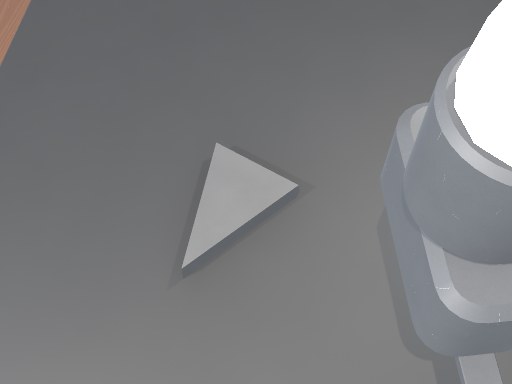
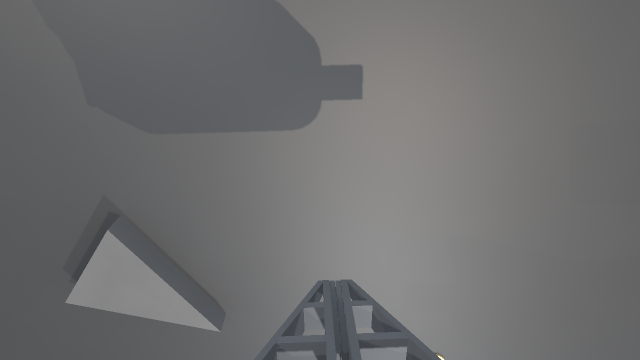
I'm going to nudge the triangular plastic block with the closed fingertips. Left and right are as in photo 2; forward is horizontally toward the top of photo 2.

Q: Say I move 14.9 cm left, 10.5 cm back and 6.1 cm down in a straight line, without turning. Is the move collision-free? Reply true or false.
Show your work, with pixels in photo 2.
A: Path of the gripper's tip: (334, 285) to (73, 358)
Height above the table: 11.8 cm to 5.7 cm
Nothing is in the way.
Answer: true
